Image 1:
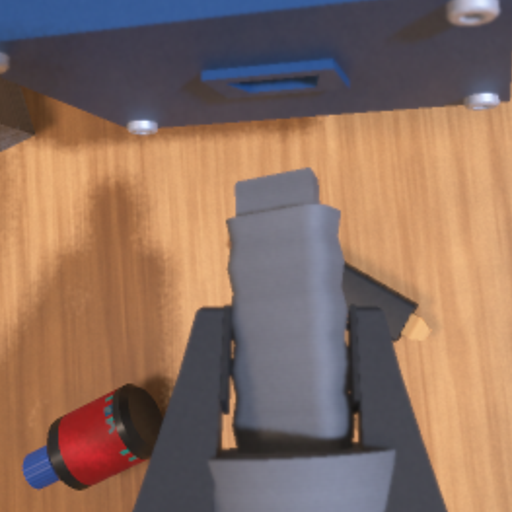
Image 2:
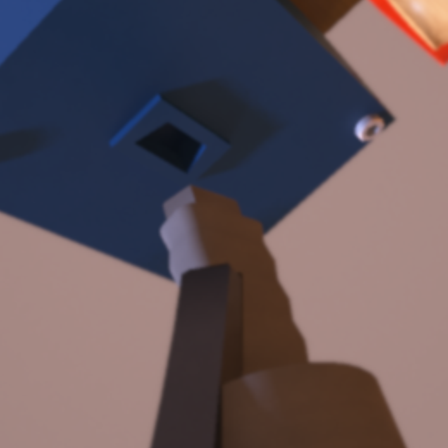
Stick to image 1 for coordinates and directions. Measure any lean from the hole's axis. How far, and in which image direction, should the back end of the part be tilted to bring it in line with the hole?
2° to the left
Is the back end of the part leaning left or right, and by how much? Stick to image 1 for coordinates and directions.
Right, 2°
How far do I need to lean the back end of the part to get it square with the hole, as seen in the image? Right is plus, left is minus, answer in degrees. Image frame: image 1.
-2°
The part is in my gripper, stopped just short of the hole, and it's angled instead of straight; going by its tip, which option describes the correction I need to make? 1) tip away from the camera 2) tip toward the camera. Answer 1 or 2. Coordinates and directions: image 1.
2
